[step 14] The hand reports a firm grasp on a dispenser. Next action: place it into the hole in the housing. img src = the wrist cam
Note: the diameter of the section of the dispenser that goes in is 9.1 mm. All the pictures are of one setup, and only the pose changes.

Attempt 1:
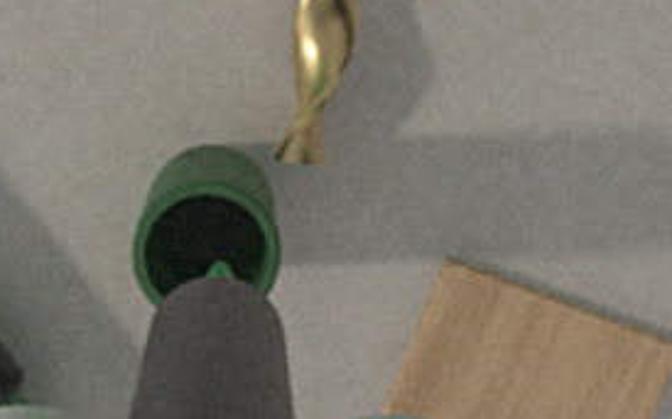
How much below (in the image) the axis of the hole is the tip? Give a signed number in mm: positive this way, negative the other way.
0

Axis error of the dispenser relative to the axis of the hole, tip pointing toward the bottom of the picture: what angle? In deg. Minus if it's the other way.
0

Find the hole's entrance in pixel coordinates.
[206, 255]

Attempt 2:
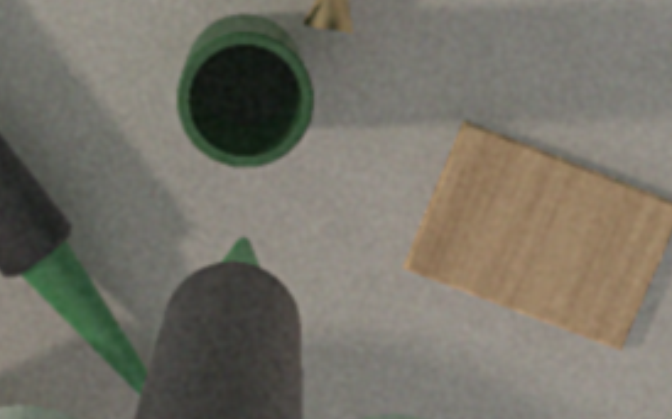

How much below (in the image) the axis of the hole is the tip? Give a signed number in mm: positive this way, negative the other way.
14

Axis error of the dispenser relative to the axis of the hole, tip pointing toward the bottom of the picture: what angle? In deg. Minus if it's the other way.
-1

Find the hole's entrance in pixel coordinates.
[245, 100]

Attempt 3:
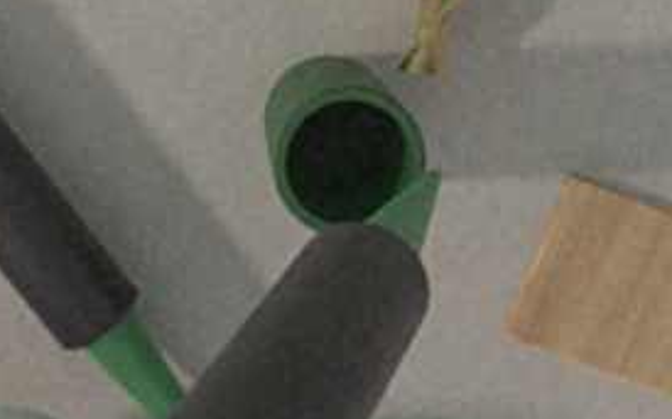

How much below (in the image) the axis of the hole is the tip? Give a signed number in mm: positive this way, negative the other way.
0

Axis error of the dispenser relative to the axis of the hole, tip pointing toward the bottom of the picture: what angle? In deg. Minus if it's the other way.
-8

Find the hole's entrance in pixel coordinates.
[349, 163]

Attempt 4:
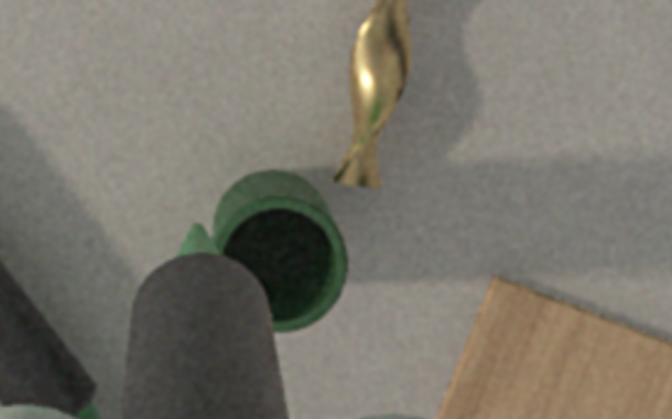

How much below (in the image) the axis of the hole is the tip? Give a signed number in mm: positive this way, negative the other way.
-8

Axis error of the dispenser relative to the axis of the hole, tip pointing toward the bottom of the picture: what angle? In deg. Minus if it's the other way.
-7

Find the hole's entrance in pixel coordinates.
[278, 265]
